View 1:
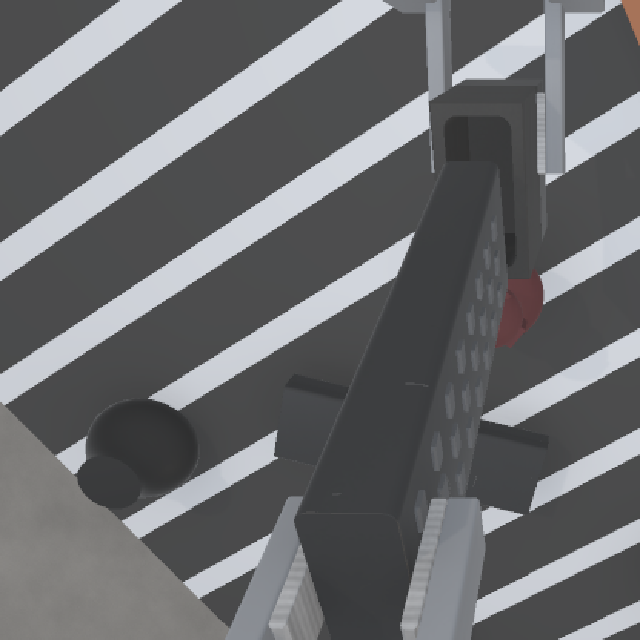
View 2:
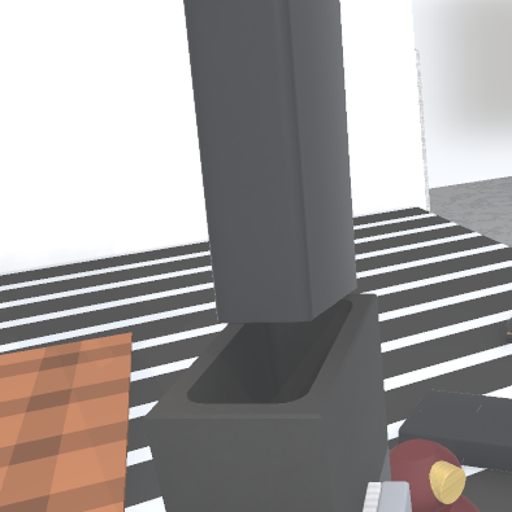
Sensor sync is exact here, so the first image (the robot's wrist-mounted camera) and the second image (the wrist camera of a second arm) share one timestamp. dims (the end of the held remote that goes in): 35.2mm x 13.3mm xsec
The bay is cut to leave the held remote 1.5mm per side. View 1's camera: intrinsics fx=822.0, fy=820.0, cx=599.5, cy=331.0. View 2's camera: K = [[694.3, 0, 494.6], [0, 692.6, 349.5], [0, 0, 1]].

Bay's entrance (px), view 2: (281, 342)
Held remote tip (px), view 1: (476, 228)
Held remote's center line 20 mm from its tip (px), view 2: (287, 175)
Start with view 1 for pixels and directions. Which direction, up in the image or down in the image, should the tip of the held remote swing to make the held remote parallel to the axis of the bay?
Down
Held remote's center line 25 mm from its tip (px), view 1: (461, 280)
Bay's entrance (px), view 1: (481, 194)
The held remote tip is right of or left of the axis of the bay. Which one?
Left
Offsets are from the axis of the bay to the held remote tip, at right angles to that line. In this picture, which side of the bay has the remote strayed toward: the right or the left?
It has strayed toward the left.
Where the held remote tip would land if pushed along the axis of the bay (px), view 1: (479, 224)
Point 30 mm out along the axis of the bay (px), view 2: (252, 142)
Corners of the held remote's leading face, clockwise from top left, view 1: (441, 161), (498, 161), (508, 289), (457, 288)
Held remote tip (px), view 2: (297, 302)
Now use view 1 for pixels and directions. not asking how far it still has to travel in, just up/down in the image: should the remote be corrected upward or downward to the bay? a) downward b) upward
b
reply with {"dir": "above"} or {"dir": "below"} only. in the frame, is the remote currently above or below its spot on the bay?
{"dir": "below"}
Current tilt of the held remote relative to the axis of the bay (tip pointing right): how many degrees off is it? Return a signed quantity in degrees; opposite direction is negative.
-1
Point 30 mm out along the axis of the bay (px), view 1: (458, 228)
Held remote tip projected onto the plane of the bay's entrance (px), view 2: (299, 323)
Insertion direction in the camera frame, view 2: [0.00, 0.91, 0.42]
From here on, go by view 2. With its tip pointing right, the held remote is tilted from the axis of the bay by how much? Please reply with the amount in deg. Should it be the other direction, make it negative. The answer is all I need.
-3
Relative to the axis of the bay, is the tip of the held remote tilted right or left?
Left
